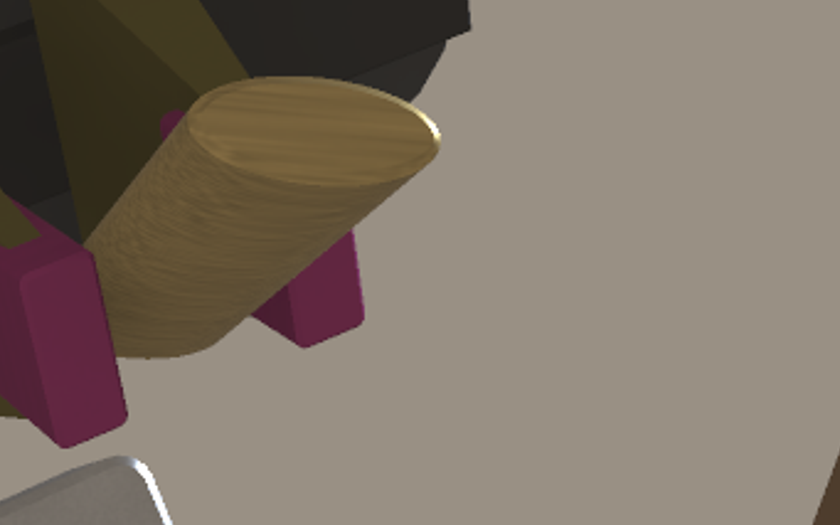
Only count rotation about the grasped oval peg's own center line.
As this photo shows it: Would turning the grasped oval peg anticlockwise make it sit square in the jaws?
yes
